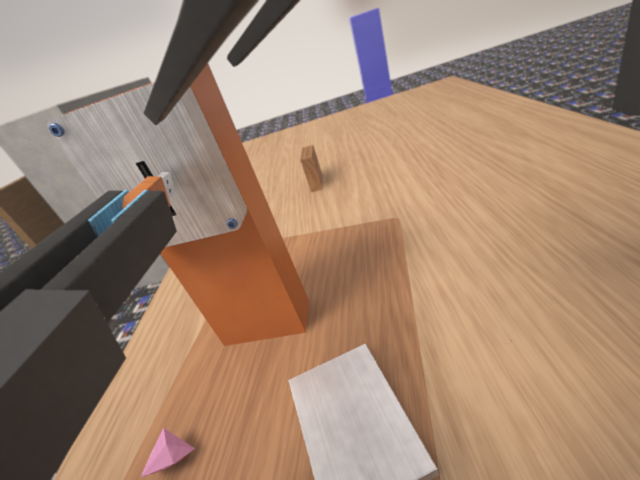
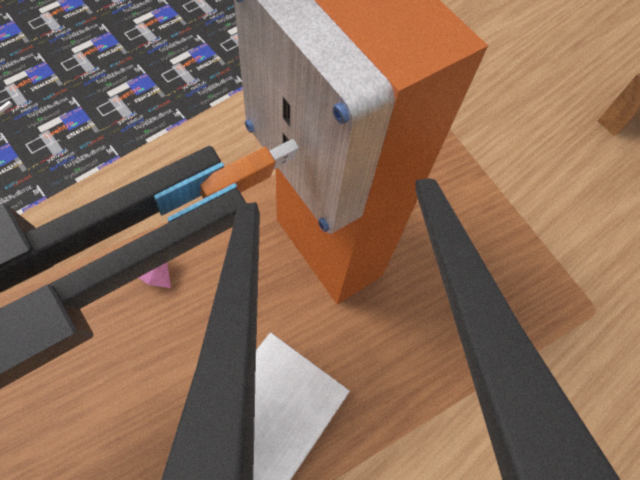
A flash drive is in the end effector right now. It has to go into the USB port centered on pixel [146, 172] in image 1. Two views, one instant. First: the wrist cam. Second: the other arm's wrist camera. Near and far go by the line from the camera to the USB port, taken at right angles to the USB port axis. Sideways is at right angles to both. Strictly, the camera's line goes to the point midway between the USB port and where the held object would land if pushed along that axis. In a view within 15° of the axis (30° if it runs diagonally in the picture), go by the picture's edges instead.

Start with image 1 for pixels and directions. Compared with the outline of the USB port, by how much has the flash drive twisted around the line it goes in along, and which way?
Clockwise, 15.2°.
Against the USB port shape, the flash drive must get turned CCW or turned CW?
CCW
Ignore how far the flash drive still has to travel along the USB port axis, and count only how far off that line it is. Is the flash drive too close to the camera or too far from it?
Too close
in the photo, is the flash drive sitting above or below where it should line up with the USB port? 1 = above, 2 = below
2
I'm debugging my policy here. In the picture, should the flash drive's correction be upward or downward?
Upward
